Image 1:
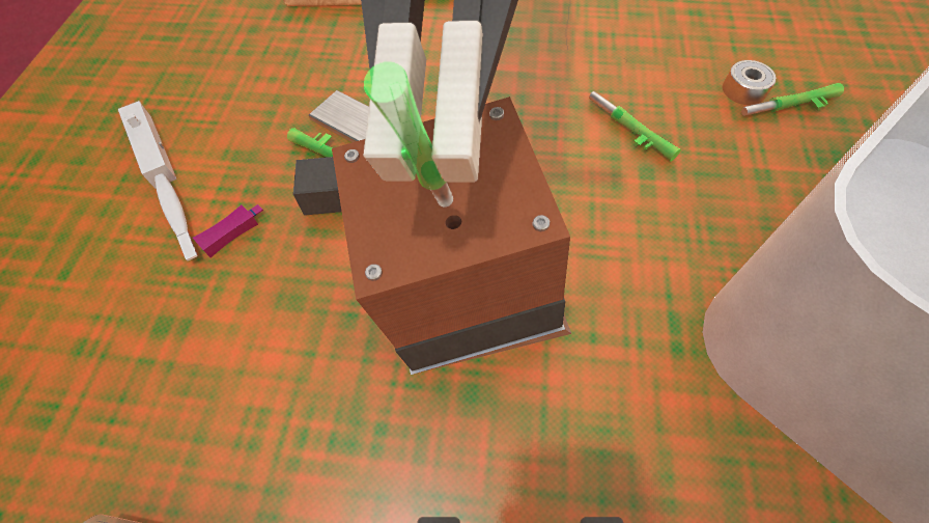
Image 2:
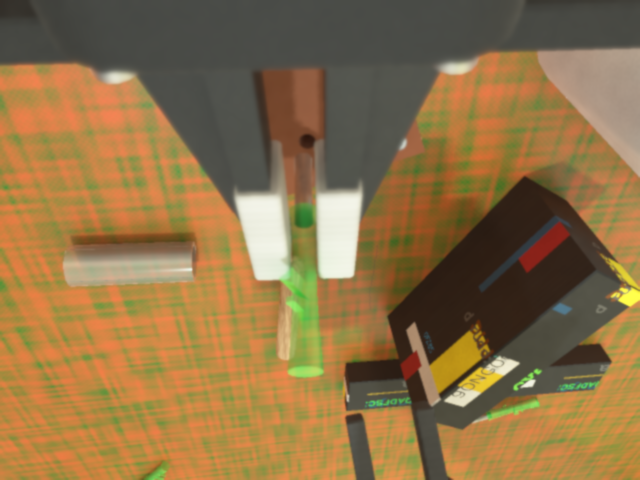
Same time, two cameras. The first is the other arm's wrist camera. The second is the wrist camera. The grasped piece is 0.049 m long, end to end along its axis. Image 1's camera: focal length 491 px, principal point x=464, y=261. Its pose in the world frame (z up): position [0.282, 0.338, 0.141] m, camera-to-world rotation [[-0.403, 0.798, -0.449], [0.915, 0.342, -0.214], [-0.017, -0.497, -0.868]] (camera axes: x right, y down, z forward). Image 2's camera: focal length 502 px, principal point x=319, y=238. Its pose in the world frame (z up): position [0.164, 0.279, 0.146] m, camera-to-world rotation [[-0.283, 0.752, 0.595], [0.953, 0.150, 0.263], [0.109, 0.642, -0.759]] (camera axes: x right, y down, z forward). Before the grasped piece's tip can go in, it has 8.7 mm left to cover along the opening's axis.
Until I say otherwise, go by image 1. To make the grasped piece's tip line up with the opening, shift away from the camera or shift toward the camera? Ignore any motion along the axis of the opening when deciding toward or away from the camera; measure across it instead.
toward

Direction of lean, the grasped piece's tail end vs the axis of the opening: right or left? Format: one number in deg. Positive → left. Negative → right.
4

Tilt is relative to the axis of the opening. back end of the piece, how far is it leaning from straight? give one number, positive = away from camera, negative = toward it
-15°

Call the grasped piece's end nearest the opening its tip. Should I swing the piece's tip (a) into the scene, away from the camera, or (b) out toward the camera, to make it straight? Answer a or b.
b
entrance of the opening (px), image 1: x=453, y=222
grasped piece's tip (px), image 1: x=445, y=199
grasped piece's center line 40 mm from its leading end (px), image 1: x=402, y=115
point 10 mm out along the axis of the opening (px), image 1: x=447, y=199
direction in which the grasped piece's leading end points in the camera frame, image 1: [0.13, 0.21, 0.97]
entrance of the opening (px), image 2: x=307, y=141
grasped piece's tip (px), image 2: x=303, y=158
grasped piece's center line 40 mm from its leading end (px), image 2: x=305, y=321
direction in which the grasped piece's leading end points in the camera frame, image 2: [-0.03, -0.85, 0.53]
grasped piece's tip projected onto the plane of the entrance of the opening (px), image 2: x=304, y=138
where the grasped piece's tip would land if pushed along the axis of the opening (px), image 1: x=450, y=219

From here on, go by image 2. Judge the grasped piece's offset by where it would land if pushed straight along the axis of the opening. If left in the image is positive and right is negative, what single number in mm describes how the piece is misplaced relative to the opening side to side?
+0.8 mm

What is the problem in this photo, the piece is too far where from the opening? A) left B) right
A
